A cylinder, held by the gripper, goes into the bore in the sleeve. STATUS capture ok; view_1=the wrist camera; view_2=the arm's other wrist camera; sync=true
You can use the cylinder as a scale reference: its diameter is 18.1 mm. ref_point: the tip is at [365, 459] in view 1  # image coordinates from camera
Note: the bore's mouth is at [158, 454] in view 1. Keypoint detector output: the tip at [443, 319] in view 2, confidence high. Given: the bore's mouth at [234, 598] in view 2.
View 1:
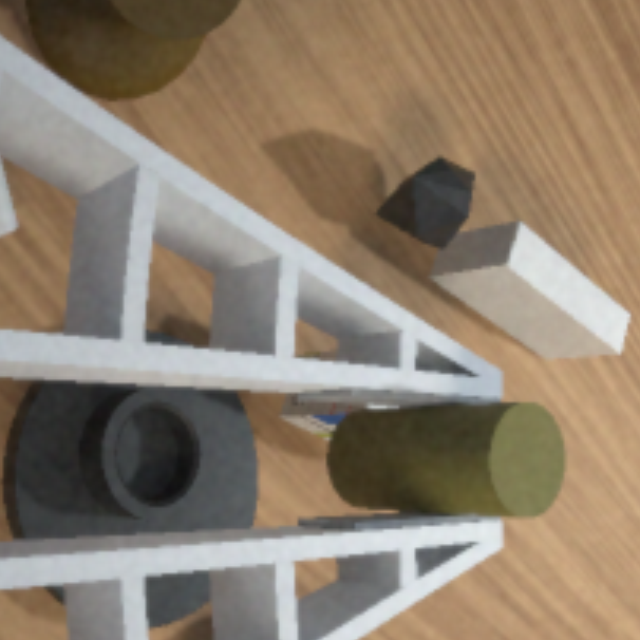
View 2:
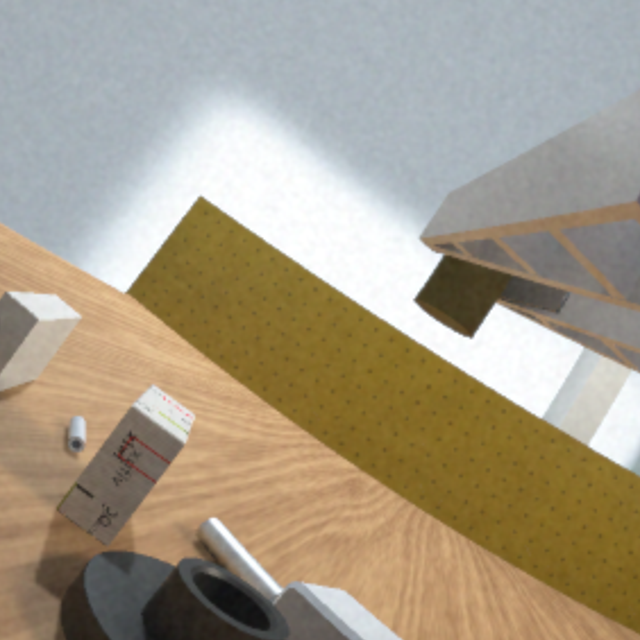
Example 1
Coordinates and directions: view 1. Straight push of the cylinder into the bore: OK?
Yes. It's lined up and straight, so guide it straight in.
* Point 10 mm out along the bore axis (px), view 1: [175, 454]
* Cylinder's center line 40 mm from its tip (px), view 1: [521, 459]
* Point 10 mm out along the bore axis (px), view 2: [257, 569]
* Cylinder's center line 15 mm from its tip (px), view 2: [474, 270]
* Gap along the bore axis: 89.1 mm
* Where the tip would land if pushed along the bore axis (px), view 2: [237, 599]
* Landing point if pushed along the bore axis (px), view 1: [159, 458]
